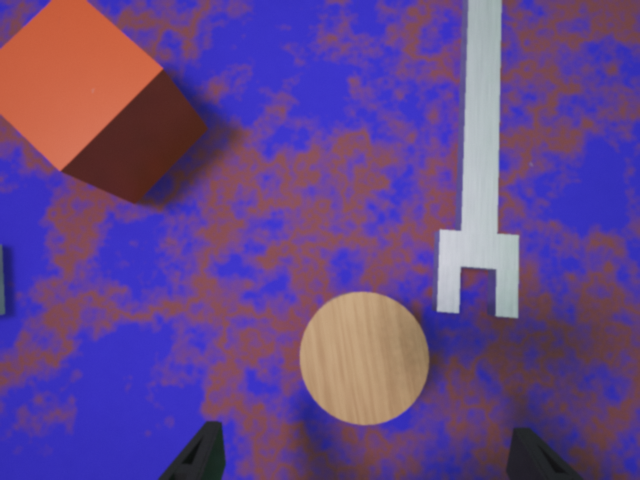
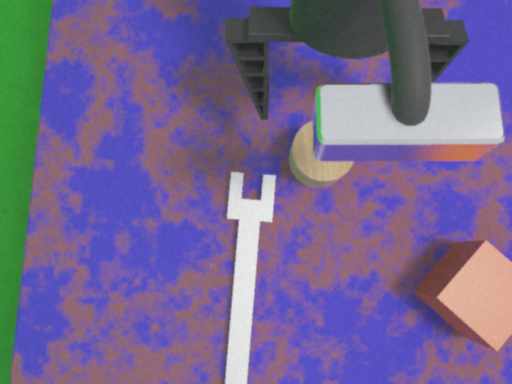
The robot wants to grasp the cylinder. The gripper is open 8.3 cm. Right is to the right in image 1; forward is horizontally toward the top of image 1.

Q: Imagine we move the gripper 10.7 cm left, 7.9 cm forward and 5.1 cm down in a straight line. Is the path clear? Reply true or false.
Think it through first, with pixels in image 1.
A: Path of the gripper's tip: (365, 446) to (119, 216)
Height above the table: 5.6 cm to 0.5 cm
After 4.3 cm, a finger hits the cylinder at (387, 374).
Answer: false
